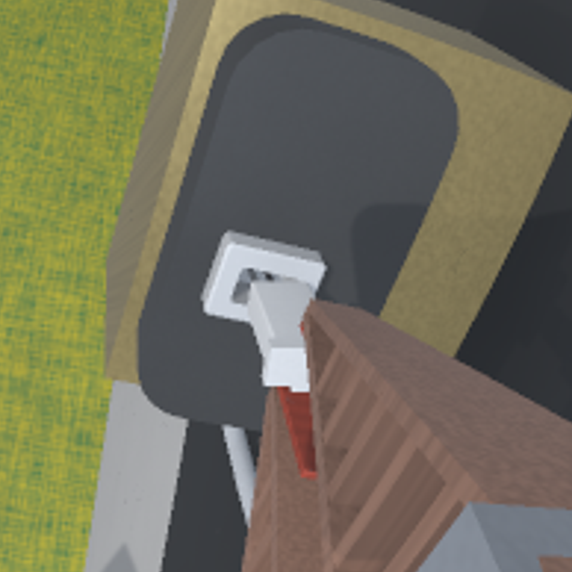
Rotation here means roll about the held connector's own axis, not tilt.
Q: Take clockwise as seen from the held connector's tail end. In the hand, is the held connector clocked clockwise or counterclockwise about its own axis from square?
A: counterclockwise
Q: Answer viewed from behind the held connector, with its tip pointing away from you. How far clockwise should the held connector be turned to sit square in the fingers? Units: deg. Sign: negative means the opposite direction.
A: 12
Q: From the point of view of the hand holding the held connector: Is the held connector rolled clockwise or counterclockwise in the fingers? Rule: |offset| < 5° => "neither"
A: counterclockwise
